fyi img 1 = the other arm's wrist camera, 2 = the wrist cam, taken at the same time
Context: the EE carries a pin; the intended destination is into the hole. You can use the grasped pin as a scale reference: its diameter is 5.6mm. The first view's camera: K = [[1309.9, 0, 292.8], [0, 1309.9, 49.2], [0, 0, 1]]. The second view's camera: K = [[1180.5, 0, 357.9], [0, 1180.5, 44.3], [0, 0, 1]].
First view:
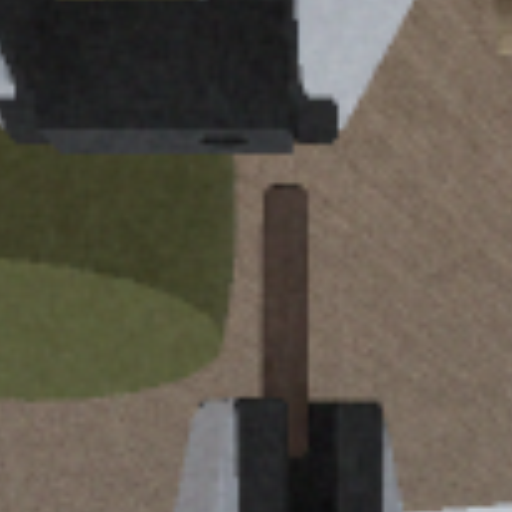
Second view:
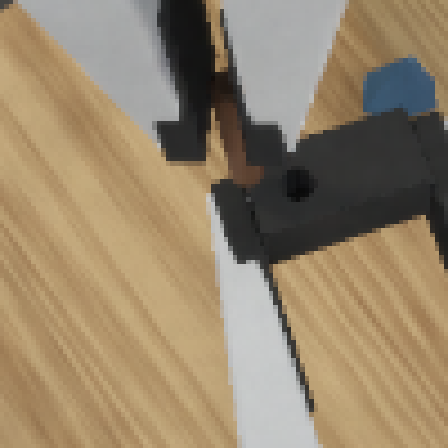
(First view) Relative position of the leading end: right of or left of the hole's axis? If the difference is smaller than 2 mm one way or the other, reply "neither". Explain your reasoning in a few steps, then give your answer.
Leading end at (285, 185), hole at (223, 141)
Gap along the axis ≈ 5.0 mm
Pushed straight in, it lands at (285, 145)
Its miss has a component of 61.8 px right
Scale that way ≈ 8.21 px/mm
Offset = 61.8 / 8.21 = 7.5 mm
Answer: right
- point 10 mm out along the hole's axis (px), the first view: (222, 223)
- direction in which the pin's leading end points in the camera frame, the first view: [0.00, -0.96, 0.27]
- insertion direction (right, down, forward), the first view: [0.00, -0.96, 0.27]
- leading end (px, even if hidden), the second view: (247, 171)
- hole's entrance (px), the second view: (297, 184)
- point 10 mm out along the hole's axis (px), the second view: (294, 160)
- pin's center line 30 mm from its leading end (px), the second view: (228, 88)
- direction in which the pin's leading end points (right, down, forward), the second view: [0.00, 0.48, 0.88]
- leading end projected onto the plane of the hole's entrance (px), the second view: (249, 183)
